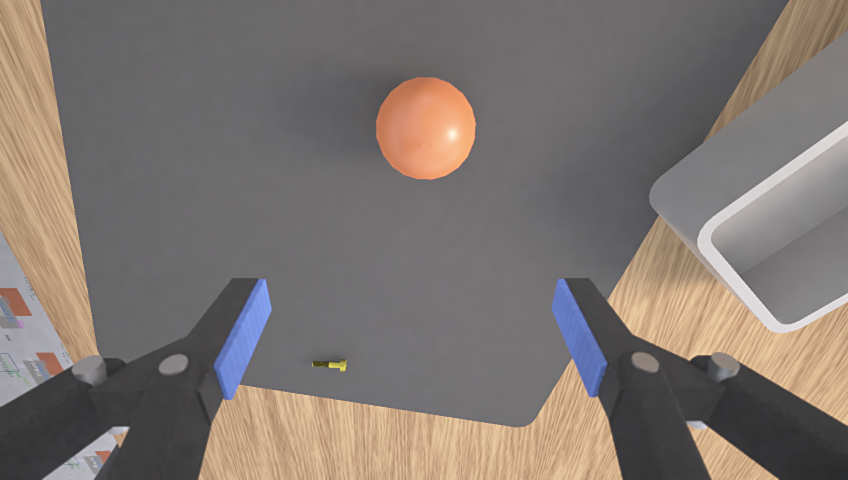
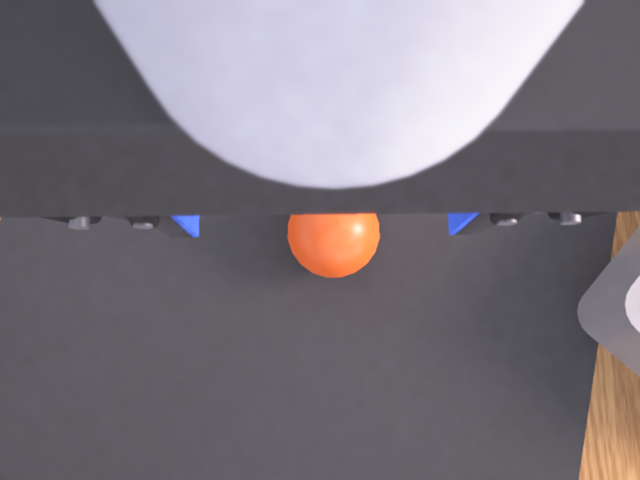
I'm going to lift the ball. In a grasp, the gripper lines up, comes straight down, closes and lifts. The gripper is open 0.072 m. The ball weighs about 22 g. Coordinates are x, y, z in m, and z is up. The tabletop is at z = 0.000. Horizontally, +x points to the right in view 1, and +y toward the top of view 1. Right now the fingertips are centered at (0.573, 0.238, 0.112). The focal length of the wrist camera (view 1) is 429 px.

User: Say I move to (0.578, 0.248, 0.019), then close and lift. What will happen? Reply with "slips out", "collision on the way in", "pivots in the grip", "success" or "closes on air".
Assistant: success

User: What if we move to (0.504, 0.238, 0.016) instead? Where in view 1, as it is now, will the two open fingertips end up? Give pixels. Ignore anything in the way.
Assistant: (175, 160) and (339, 162)

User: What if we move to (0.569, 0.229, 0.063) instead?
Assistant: (302, 231) and (501, 231)

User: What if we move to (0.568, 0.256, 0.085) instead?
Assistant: (266, 186) and (518, 187)
